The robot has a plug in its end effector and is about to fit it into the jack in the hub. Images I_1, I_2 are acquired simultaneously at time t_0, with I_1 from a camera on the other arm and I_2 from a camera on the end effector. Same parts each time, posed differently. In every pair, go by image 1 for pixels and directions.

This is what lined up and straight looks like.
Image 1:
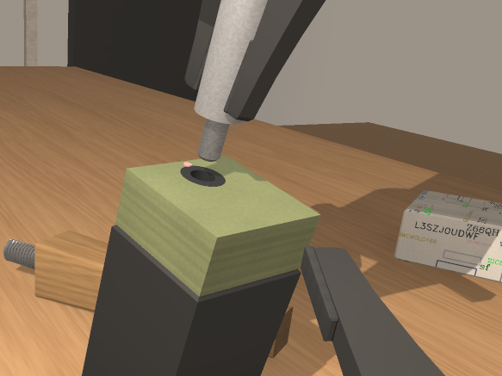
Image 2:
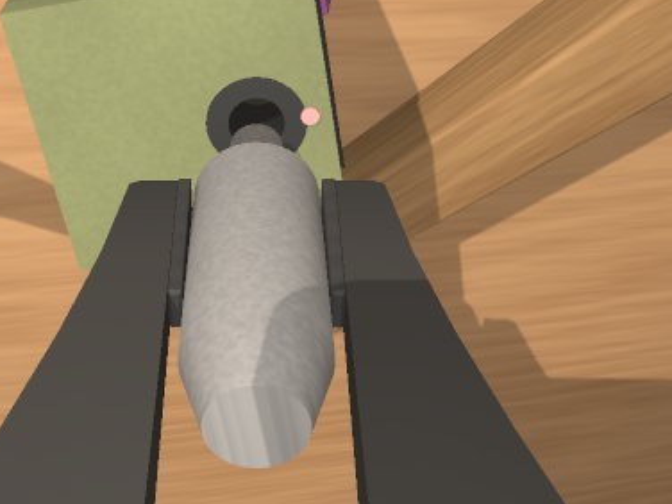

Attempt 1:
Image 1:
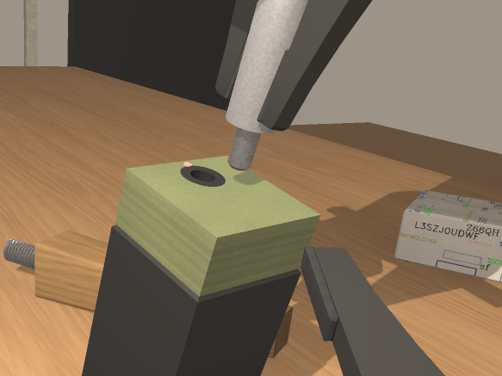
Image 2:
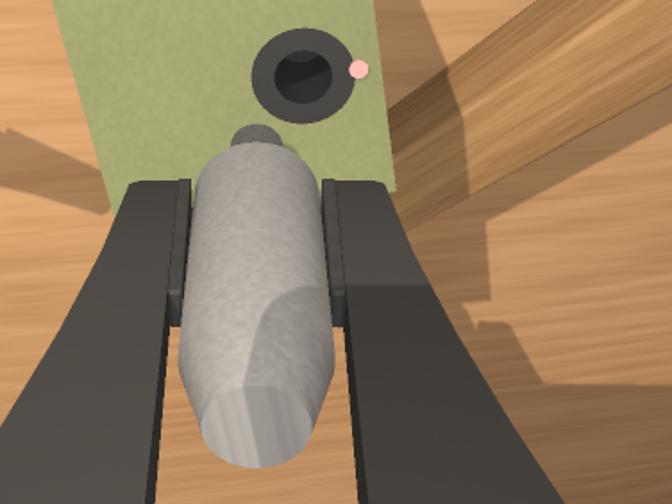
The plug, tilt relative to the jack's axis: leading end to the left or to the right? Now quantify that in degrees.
0 deg

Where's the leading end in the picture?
(238, 167)

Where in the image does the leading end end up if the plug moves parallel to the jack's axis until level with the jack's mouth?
(232, 184)

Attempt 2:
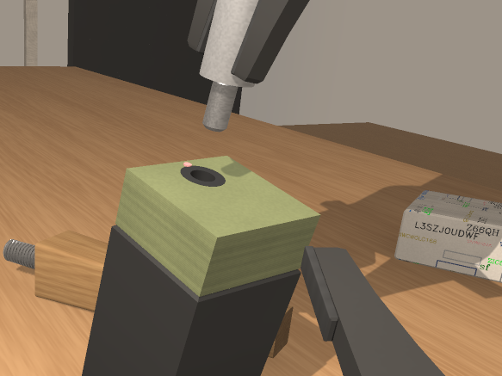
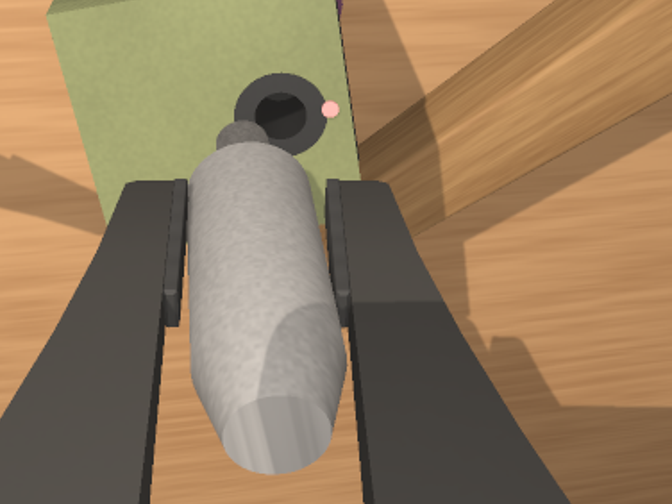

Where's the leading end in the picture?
(213, 128)

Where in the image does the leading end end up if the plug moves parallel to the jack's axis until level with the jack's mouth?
(198, 185)

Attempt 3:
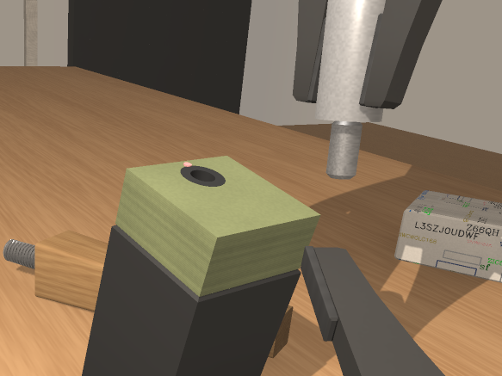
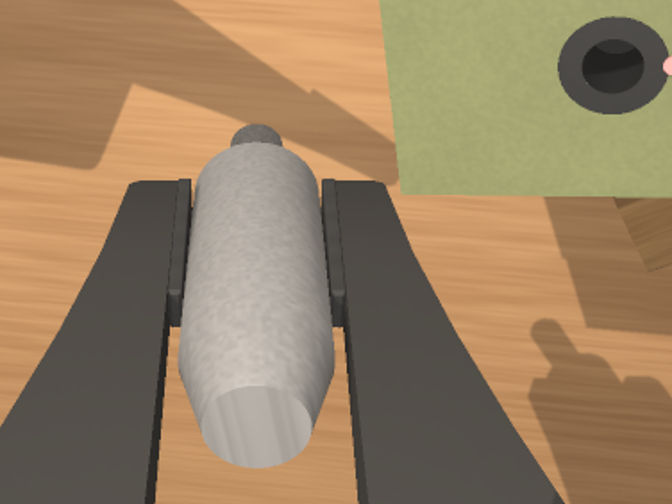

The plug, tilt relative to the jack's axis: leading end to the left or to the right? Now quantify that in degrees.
right, 13 deg

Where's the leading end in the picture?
(340, 177)

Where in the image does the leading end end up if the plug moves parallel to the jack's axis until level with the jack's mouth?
(311, 249)

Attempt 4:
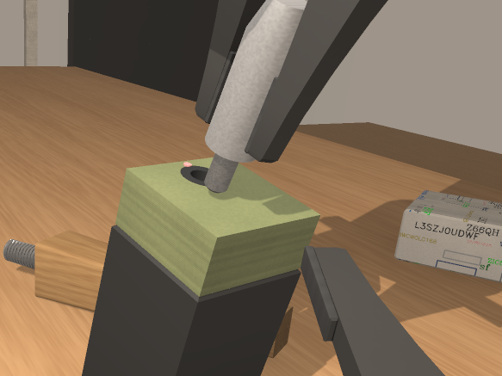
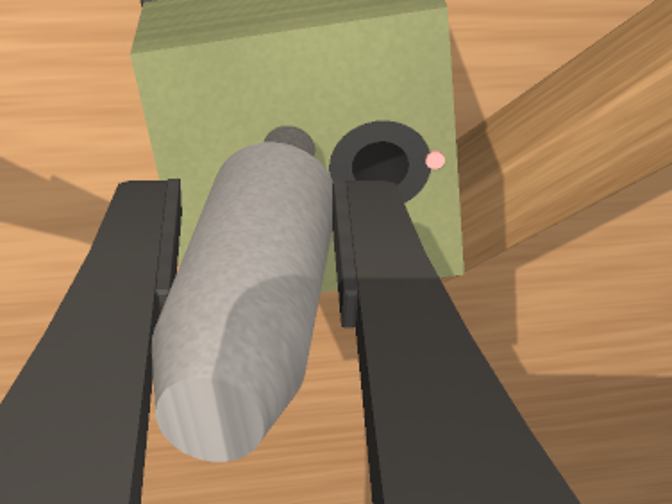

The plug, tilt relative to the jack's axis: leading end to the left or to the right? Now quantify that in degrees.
left, 5 deg

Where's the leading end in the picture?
(214, 187)

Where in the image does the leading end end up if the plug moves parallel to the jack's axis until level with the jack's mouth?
(212, 196)
